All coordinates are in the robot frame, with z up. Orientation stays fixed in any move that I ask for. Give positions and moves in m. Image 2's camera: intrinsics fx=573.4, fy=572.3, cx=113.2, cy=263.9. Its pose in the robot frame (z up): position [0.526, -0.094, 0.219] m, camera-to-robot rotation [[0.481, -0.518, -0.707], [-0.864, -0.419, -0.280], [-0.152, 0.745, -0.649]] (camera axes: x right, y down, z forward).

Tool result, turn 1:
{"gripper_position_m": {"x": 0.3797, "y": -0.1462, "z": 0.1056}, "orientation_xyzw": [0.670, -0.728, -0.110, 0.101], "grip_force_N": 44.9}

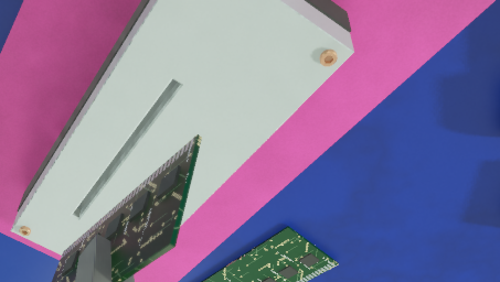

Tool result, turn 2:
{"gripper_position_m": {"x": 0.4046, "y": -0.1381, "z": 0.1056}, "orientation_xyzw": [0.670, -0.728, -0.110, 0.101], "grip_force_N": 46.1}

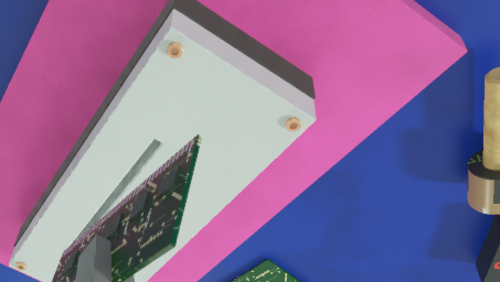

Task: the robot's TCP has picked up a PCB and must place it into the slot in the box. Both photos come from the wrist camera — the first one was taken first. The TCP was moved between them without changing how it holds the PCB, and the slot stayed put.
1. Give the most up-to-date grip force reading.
46.1 N

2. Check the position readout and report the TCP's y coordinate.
-0.1381 m
